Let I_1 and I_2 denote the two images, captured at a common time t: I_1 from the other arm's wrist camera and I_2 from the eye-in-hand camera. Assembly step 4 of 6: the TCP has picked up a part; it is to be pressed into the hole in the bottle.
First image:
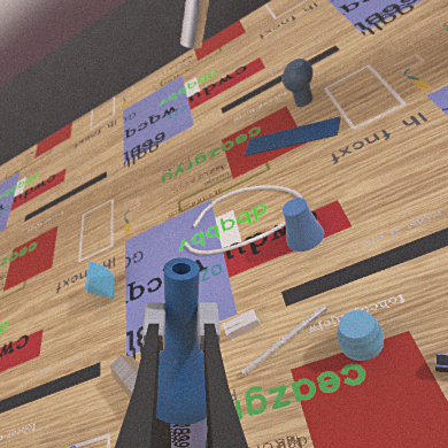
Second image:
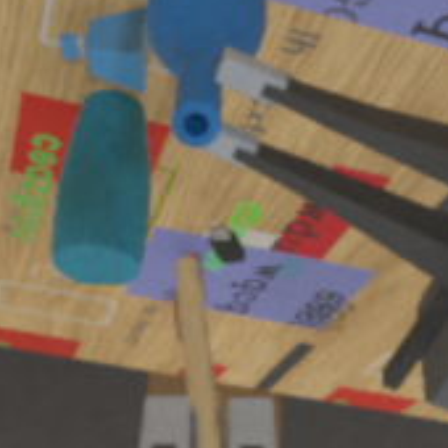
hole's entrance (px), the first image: (181, 268)
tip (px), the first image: (191, 44)
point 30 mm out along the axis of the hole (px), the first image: (181, 189)
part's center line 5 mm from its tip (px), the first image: (194, 19)
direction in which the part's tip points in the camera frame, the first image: [-0.15, 0.65, 0.74]
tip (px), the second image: (187, 268)
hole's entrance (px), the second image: (196, 124)
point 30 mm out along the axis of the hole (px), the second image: (190, 184)
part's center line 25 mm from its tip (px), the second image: (194, 330)
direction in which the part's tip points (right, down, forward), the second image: [-0.07, -0.62, 0.78]
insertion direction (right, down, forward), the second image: [0.04, -0.71, 0.70]
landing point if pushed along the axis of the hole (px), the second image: (200, 117)
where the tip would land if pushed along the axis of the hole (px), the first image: (187, 269)
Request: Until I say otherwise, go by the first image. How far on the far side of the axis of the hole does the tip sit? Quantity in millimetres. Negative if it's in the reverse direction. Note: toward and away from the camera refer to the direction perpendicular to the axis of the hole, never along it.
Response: 0
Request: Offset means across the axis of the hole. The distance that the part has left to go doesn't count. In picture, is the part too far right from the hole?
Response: Yes
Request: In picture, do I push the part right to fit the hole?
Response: No
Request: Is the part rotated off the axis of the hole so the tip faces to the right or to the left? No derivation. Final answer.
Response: left
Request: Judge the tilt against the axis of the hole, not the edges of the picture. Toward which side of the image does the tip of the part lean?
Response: Left
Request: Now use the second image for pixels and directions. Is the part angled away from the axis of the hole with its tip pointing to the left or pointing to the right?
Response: left
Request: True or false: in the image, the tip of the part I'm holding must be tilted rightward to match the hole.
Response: True
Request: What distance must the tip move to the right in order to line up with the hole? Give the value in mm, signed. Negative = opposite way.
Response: -1
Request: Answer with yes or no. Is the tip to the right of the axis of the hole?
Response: yes
